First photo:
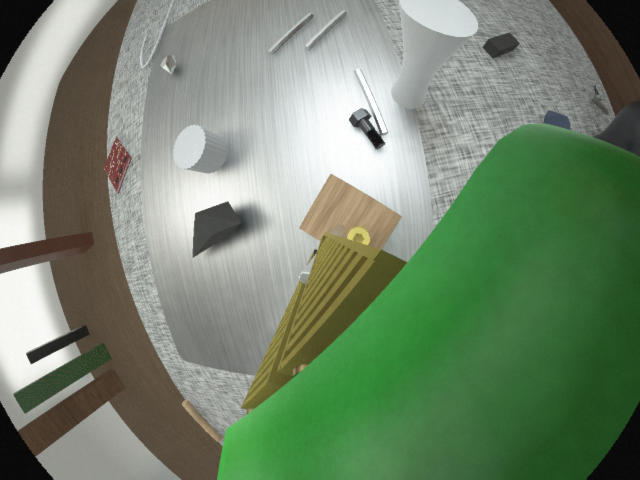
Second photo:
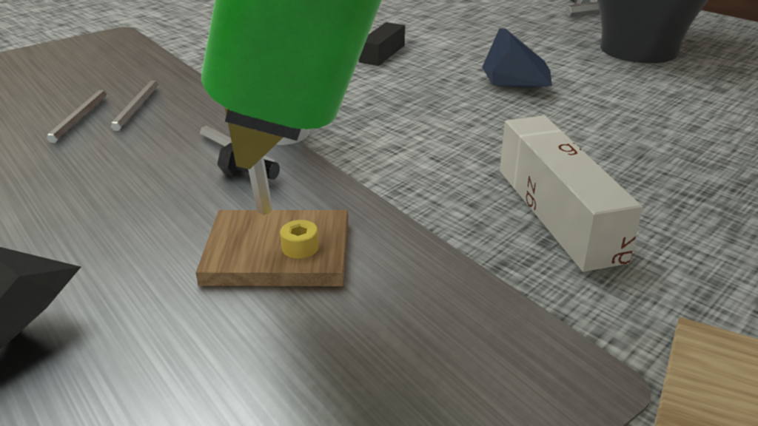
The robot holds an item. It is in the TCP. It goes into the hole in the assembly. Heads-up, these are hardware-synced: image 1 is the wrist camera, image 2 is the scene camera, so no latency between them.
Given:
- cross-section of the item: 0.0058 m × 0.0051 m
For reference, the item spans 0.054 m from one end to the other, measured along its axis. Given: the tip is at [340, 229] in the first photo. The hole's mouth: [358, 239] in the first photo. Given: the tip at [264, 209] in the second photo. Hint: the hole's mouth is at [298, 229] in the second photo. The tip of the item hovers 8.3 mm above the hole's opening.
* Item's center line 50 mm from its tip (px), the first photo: [310, 273]
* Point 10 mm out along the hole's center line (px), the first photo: [358, 241]
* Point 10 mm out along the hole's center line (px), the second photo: [297, 206]
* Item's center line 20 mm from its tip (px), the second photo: [257, 170]
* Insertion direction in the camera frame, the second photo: [0.01, 0.84, 0.55]
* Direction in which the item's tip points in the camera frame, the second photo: [0.01, 0.66, 0.75]
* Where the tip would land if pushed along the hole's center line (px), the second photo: [267, 228]
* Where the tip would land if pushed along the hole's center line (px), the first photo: [342, 227]
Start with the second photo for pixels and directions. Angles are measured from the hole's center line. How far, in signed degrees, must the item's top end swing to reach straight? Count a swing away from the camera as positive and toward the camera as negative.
+15°
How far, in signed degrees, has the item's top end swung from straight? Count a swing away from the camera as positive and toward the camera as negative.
-15°
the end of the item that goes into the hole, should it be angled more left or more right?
left
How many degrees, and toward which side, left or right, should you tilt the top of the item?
3 degrees, right
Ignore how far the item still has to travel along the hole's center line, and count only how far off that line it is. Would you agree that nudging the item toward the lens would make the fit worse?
No
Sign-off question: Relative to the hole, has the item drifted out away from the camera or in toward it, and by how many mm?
Out away from the camera, 2.6 mm
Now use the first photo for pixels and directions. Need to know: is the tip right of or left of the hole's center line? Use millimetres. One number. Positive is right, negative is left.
-9.8
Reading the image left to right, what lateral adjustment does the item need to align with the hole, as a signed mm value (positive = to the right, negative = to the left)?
+9.8 mm
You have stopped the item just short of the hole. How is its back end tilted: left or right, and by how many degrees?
Left, 8°
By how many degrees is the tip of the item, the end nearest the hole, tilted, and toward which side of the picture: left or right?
8° to the right
